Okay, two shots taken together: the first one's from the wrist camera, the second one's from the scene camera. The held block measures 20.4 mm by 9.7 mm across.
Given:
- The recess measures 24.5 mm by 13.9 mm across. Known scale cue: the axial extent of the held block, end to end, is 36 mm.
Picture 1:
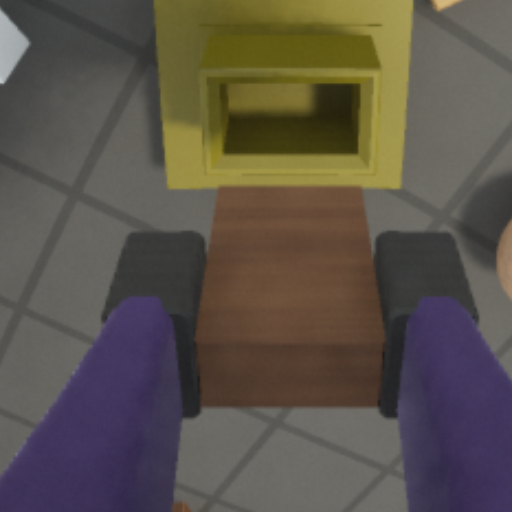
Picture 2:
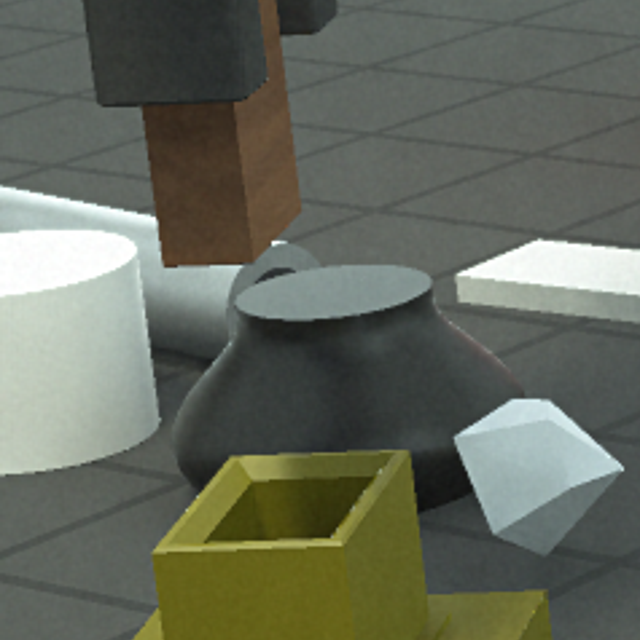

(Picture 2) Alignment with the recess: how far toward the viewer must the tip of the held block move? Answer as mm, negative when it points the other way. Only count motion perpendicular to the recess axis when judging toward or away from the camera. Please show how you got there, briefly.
Picture 2: tip at (233, 240), recess at (284, 497)
Picture 1: tip at (289, 214), recess at (290, 123)
Let g be the gap along the axis, d the offset away from picture 2's camera, and s the offset to the right in picture 2
s ≈ -1.8 mm
In picture 2 it looks 28.1 mm out along the axis: 0.95 g + 0.31 d = 28.1
In picture 1 it looks 0.0 mm across the axis (right is positive): -0.96 d - 0.28 s = 0.0
Solving: g = 29.4 mm, d = 0.5 mm
Answer: 0.5

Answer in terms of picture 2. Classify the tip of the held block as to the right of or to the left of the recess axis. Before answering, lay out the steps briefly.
Tip at (233, 240), recess at (284, 497)
Gap along the axis ≈ 29.3 mm
Pushed straight in, it lands at (267, 497)
Its miss has a component of 16.8 px to the left
Scale that way ≈ 9.42 px/mm
Offset = 16.8 / 9.42 = 1.8 mm
Answer: Left
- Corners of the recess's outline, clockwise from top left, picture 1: (218, 87), (361, 87), (358, 159), (221, 159)
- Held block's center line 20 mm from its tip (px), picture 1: (290, 292)
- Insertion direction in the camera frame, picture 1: [0.00, -0.60, 0.80]
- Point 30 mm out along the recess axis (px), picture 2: (250, 233)
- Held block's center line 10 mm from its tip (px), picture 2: (222, 149)
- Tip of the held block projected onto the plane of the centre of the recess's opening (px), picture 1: (290, 133)

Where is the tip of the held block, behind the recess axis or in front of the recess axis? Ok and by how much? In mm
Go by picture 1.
1.9 mm behind

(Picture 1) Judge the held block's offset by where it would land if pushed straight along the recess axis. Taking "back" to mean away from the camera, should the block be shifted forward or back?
forward

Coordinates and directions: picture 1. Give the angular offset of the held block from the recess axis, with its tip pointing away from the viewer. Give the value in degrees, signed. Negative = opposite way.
0
